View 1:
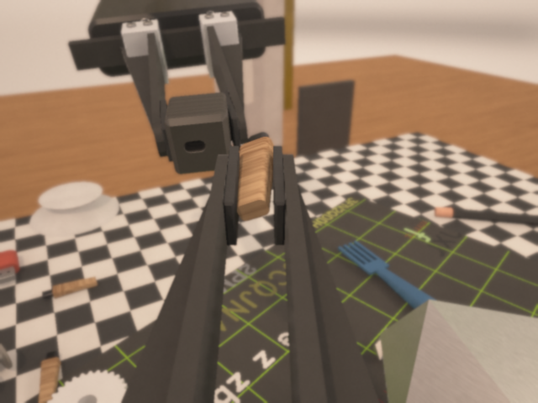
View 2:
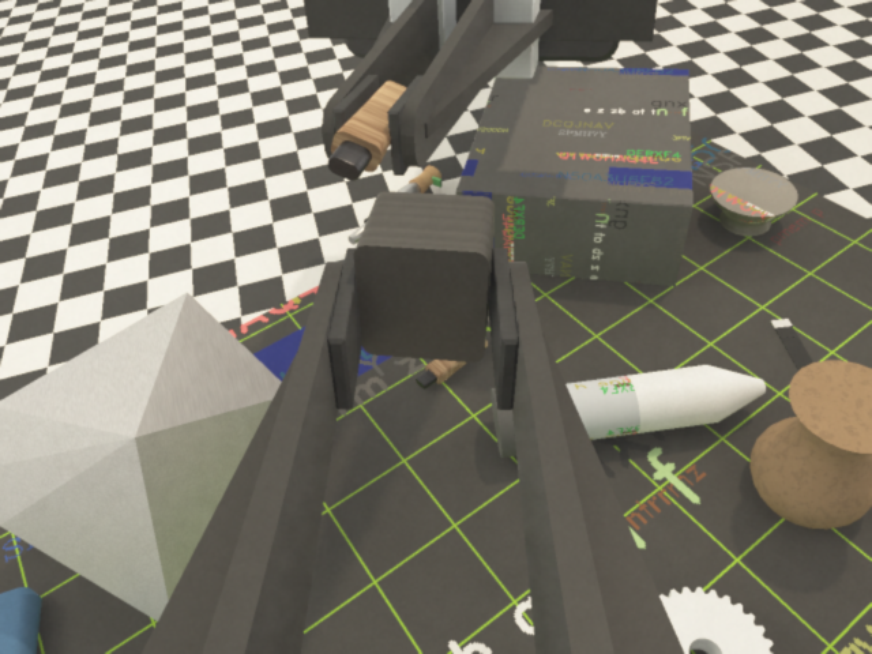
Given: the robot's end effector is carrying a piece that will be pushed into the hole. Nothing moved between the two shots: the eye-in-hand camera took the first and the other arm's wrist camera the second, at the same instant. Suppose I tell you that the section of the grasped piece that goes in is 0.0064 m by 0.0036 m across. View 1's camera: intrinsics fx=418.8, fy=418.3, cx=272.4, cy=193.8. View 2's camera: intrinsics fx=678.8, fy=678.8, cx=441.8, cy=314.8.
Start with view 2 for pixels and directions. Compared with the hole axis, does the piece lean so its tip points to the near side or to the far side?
Far side
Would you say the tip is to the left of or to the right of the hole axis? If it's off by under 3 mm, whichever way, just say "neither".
Left
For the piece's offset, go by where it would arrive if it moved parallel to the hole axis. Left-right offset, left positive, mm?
20.8 mm
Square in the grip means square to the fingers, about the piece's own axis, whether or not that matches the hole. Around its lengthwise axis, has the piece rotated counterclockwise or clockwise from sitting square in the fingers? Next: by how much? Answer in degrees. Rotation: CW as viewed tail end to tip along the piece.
Counterclockwise, 22.4°
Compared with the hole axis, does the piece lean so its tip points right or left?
Left
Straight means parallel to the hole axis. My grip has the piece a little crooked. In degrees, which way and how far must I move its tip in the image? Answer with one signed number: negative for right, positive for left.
-5.8°
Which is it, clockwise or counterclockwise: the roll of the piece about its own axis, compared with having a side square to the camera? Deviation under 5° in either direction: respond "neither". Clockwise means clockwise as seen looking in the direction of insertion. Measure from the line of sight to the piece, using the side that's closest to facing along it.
Clockwise
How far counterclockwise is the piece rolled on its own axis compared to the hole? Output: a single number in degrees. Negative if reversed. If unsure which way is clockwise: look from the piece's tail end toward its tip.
19.4
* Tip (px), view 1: (258, 138)
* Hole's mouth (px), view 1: (194, 146)
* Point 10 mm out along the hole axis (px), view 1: (194, 163)
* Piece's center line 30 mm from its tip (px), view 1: (254, 198)
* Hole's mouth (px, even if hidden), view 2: (445, 240)
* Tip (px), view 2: (343, 169)
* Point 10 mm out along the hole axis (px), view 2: (451, 211)
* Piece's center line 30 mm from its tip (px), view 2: (392, 102)
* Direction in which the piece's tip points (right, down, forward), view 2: [-0.24, 0.63, -0.74]
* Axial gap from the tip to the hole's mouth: 0.0111 m
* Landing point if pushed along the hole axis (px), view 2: (328, 198)
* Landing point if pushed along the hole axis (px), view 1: (255, 121)
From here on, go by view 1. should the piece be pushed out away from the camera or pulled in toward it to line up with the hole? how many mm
pushed out away from the camera, 8.1 mm
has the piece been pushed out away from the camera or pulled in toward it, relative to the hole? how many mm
pulled in toward the camera, 8.1 mm
